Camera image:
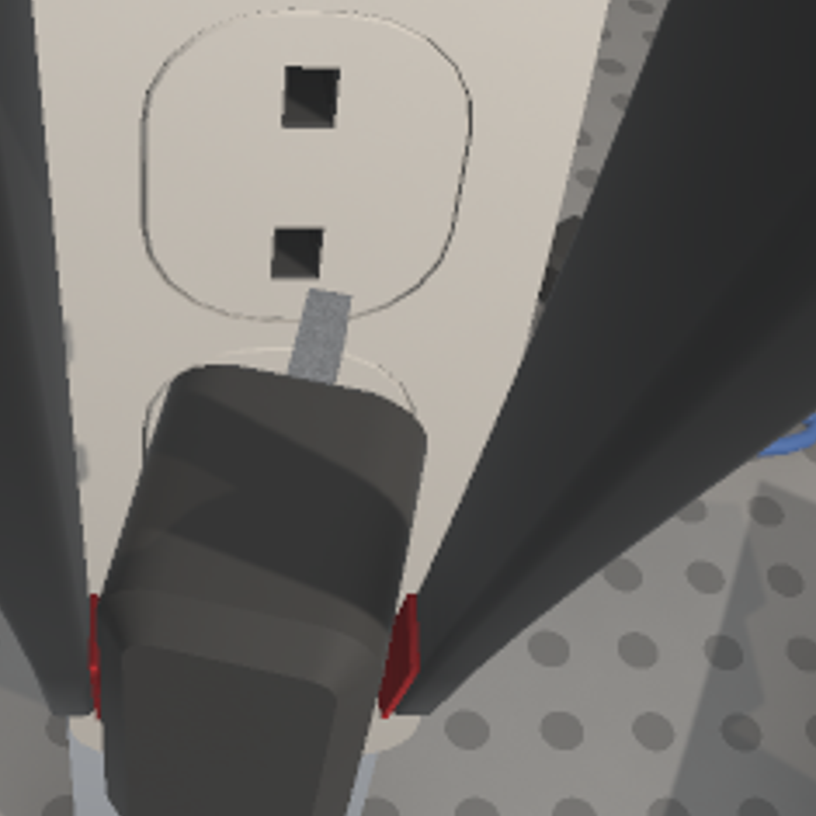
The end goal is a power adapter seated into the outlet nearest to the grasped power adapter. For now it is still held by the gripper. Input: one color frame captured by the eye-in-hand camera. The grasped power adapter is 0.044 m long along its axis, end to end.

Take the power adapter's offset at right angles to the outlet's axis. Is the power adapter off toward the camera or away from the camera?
away from the camera

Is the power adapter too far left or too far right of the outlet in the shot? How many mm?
Left, 1 mm

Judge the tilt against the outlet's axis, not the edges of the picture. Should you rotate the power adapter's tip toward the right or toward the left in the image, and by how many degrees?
Toward the left, 15°

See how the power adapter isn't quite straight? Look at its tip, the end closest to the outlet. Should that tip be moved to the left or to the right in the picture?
Left

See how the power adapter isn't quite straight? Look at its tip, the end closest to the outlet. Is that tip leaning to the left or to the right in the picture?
Right
